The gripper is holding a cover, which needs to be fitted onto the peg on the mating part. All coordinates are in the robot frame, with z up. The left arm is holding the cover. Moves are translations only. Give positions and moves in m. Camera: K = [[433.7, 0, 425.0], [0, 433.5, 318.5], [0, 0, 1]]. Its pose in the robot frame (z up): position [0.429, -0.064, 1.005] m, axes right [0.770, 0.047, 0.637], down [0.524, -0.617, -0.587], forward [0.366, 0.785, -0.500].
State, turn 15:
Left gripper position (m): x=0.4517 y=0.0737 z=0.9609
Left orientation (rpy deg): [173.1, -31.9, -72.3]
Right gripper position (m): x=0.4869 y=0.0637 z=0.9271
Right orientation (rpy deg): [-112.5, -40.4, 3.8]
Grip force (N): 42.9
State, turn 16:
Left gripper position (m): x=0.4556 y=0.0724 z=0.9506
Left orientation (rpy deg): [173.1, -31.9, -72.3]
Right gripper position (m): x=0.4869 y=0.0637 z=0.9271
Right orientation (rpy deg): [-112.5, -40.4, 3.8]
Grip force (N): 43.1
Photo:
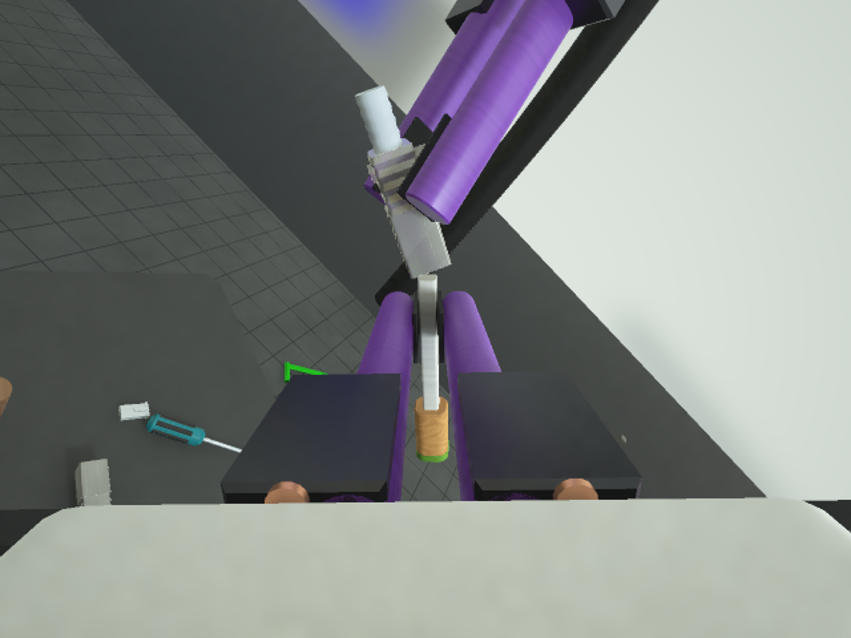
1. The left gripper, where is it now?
x=0.4556 y=0.0724 z=0.9506

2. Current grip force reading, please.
43.1 N
